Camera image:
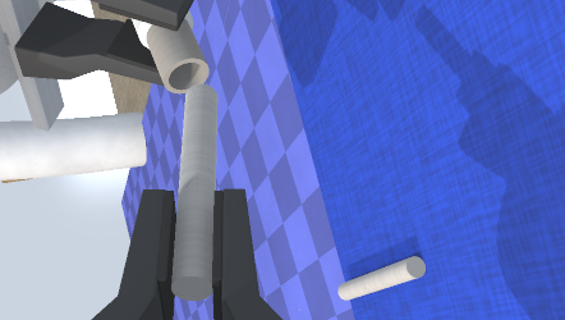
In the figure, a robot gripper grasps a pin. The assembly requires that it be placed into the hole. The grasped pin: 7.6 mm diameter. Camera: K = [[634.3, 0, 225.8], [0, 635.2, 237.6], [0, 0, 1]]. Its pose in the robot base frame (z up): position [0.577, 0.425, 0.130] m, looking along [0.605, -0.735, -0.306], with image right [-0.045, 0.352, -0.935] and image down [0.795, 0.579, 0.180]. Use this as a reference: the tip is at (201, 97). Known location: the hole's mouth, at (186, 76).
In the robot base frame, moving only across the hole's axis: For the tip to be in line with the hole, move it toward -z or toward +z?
-z

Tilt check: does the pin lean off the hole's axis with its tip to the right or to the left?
Right

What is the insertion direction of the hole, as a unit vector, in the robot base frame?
[-0.38, -0.92, 0.03]

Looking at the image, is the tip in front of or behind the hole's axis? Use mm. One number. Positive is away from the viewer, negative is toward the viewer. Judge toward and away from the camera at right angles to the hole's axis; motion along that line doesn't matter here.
-5.0

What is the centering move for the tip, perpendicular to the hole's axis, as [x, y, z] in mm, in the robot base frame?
[4.7, -2.0, -0.8]

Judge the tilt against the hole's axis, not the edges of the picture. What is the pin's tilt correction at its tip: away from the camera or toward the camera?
The tip needs 17° toward the camera.

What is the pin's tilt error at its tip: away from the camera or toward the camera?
The tip is off by 17° away from the camera.

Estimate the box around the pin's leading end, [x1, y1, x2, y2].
[185, 84, 217, 110]

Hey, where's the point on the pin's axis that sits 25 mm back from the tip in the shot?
(198, 171)

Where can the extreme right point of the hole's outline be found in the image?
(203, 69)

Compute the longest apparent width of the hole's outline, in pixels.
37

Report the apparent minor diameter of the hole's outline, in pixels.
25

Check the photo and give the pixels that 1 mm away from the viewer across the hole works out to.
2.7

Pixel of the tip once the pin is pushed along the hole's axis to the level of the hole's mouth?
(186, 61)
